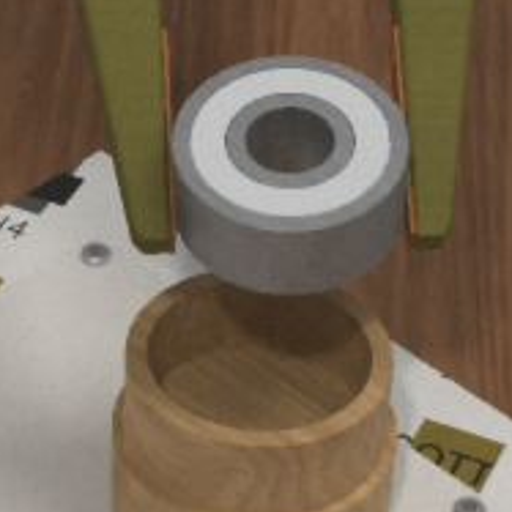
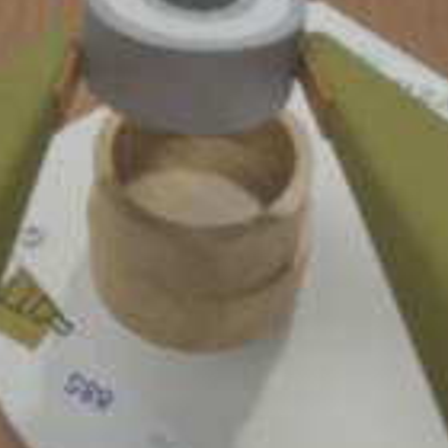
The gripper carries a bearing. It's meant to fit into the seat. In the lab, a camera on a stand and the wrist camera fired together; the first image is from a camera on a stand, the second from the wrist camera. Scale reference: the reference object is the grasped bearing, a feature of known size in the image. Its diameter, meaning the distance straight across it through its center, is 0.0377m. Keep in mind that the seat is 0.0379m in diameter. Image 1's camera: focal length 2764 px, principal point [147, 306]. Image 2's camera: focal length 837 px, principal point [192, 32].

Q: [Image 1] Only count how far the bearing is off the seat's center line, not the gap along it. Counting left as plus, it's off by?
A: -3 mm
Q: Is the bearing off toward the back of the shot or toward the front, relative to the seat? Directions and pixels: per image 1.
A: Toward the back
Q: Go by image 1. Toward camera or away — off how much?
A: 6 mm away from the camera.
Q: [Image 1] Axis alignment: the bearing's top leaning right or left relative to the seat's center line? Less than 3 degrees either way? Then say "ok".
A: ok
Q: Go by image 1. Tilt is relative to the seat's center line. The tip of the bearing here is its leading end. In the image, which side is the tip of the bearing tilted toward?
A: Right
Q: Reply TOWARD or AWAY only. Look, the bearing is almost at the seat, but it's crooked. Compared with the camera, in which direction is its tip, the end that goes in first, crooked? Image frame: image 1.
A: AWAY
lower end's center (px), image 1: [288, 205]
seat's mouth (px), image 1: [259, 353]
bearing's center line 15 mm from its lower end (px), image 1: [290, 143]
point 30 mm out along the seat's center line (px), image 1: [268, 213]
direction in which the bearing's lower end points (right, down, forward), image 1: [0.03, 0.63, 0.78]
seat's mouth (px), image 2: [203, 150]
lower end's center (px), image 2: [188, 70]
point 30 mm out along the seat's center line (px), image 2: [210, 36]
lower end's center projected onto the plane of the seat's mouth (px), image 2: [184, 172]
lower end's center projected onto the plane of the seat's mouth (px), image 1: [280, 329]
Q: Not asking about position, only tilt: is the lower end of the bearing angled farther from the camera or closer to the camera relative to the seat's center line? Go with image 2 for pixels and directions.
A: closer
